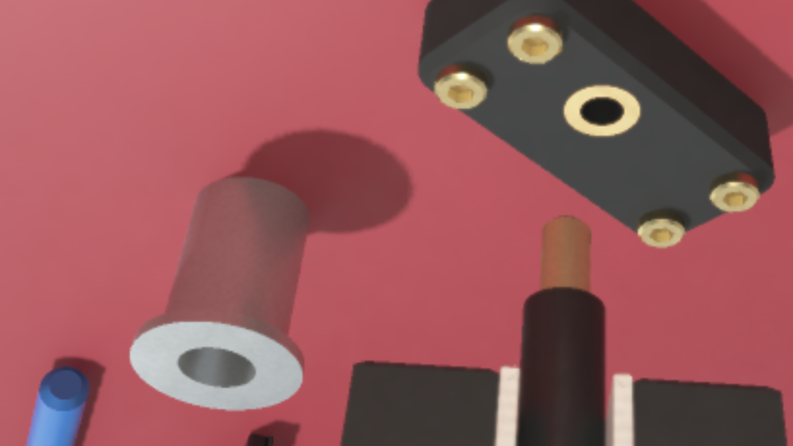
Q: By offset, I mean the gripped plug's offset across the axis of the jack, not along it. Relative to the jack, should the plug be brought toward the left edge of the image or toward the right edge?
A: It should be brought toward the right edge.
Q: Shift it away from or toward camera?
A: Away
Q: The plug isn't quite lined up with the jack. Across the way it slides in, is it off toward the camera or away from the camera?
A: toward
